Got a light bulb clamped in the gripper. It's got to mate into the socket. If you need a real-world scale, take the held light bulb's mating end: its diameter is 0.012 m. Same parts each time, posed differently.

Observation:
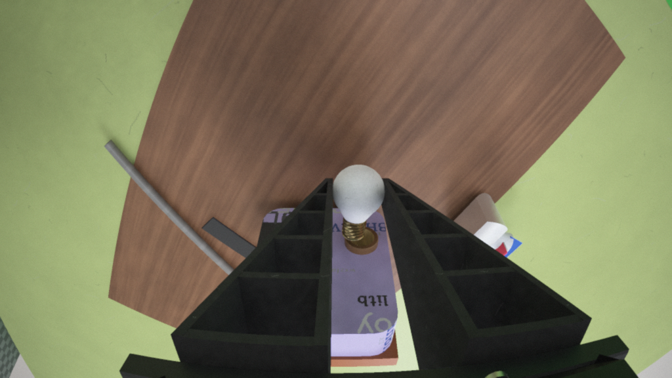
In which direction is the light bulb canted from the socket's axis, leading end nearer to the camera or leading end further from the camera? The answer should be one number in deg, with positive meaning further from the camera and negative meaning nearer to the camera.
-2
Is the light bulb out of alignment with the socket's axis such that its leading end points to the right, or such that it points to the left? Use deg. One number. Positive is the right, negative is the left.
-4
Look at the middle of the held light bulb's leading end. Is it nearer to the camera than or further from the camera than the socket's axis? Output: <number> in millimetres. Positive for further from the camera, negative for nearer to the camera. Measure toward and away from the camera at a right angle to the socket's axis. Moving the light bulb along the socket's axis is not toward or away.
-2
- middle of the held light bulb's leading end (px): (353, 233)
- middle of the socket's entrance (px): (361, 237)
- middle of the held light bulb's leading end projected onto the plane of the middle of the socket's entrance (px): (352, 239)
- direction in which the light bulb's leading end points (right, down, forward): [-0.07, 0.83, 0.56]

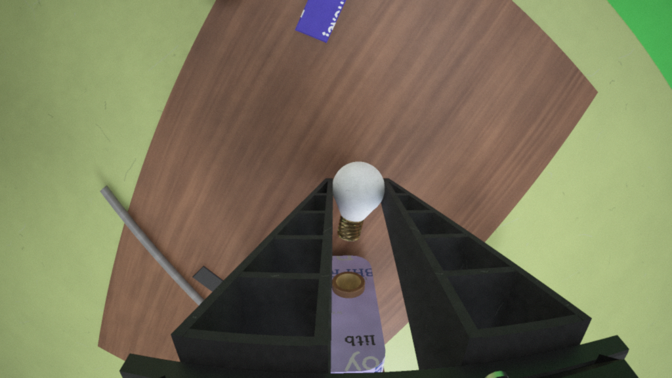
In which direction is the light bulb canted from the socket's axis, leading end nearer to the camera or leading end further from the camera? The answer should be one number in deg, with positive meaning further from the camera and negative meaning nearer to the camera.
0
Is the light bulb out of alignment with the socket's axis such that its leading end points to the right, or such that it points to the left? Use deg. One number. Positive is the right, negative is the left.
-9
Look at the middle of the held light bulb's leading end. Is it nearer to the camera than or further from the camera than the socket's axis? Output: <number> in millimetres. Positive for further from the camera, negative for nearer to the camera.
4
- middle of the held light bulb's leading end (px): (348, 235)
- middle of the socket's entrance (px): (348, 281)
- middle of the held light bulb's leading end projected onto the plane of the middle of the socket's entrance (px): (347, 276)
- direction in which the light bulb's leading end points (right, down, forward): [-0.16, 0.89, 0.44]

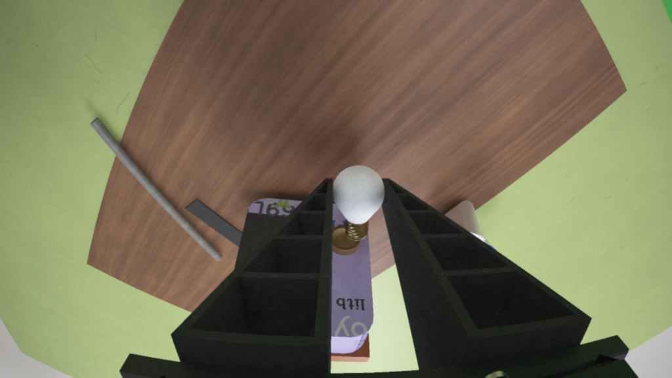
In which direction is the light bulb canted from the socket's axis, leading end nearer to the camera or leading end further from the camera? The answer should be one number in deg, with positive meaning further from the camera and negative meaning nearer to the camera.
-5
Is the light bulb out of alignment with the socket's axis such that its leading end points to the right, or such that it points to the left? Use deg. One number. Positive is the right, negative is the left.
8
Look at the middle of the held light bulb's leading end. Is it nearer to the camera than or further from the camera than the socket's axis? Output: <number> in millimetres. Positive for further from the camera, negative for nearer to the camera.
-3
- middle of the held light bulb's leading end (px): (356, 233)
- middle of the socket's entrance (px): (344, 237)
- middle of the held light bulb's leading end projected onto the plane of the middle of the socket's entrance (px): (353, 244)
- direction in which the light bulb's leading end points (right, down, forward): [0.00, 0.81, 0.59]

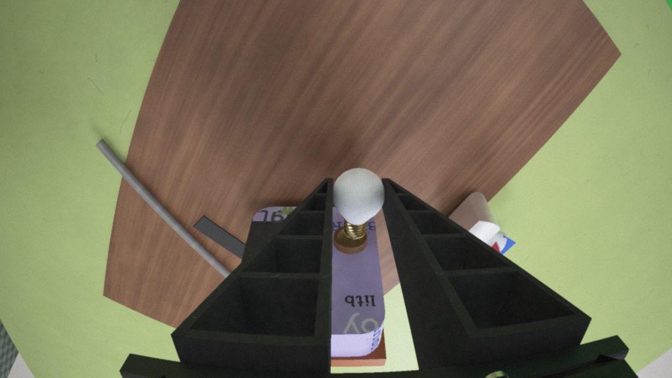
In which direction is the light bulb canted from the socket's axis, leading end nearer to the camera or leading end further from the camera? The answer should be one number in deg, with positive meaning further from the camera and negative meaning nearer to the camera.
6
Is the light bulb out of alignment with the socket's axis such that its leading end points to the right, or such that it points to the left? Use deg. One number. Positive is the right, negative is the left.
-2
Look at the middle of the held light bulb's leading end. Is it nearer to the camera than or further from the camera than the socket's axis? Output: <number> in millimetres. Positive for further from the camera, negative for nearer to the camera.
2
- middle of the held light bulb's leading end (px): (354, 231)
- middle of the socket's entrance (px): (350, 236)
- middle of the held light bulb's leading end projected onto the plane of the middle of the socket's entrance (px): (354, 233)
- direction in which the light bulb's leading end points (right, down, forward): [-0.03, 0.73, 0.68]

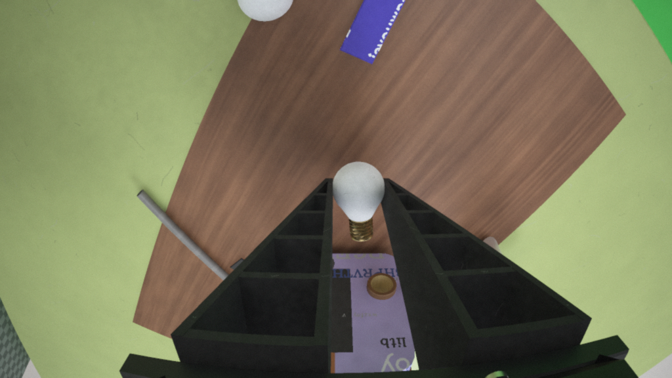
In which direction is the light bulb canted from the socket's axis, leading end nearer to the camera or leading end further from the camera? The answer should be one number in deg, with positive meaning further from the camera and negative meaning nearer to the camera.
-9
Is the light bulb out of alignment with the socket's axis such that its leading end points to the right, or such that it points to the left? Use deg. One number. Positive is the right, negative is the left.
7
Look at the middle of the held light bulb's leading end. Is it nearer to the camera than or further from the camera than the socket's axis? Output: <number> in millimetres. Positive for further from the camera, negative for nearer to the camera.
-5
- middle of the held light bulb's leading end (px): (361, 235)
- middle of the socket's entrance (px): (382, 283)
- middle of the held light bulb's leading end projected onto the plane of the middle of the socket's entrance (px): (358, 287)
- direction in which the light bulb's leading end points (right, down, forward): [0.09, 0.89, 0.44]

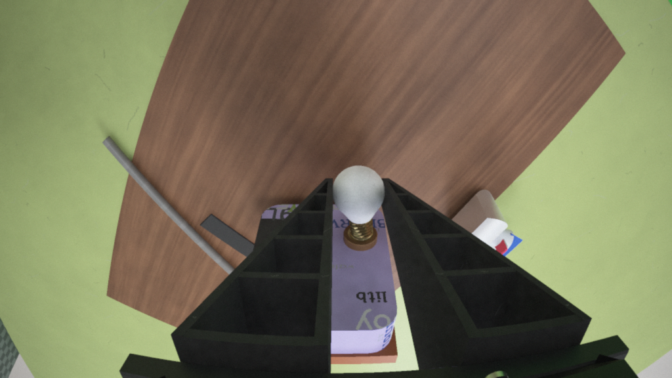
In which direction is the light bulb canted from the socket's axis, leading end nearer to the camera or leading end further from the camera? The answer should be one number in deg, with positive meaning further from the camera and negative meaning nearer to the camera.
1
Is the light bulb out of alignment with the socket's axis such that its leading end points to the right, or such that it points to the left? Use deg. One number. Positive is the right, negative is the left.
6
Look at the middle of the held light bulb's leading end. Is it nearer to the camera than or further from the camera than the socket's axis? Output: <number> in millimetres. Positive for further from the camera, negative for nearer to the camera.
-1
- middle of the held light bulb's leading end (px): (361, 233)
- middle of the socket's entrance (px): (360, 233)
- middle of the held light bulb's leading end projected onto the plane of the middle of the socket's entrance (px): (361, 235)
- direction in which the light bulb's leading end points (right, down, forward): [0.10, 0.80, 0.59]

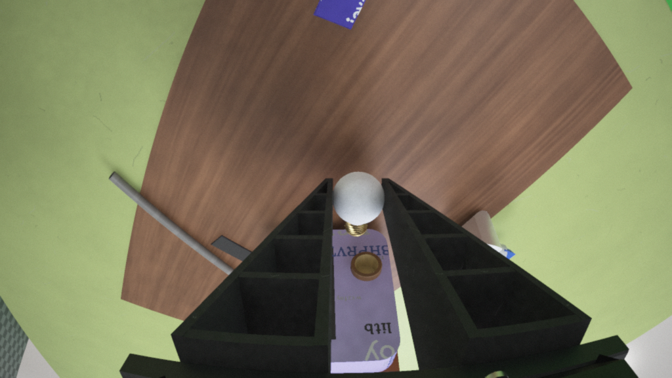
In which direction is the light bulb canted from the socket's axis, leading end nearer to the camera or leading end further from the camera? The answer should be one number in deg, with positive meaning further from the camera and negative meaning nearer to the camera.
9
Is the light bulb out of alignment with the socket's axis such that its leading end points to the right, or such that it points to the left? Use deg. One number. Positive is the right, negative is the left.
-1
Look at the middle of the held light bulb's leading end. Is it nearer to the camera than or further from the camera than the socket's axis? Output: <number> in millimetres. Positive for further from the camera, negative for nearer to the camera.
8
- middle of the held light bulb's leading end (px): (356, 227)
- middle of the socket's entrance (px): (366, 263)
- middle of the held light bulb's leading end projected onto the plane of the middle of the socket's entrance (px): (354, 251)
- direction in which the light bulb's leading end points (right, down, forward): [0.00, 0.61, 0.79]

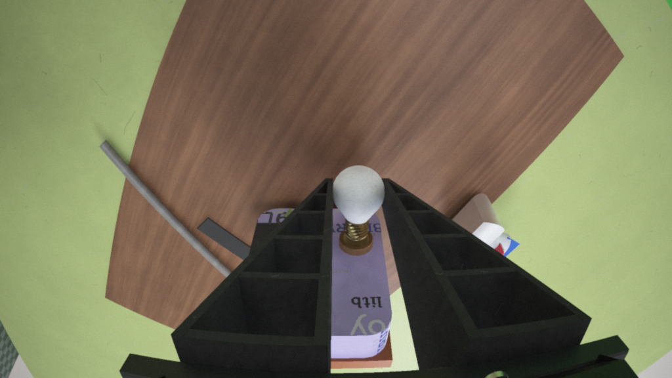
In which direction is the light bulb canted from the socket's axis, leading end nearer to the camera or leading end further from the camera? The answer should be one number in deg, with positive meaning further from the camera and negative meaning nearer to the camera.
0
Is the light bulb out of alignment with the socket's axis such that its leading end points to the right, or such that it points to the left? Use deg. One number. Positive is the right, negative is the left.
0
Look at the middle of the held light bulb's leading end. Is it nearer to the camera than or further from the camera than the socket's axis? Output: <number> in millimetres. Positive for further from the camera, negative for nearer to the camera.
0
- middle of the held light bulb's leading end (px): (356, 233)
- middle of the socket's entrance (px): (356, 237)
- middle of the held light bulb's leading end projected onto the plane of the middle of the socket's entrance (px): (356, 237)
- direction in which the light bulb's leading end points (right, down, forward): [0.00, 0.81, 0.59]
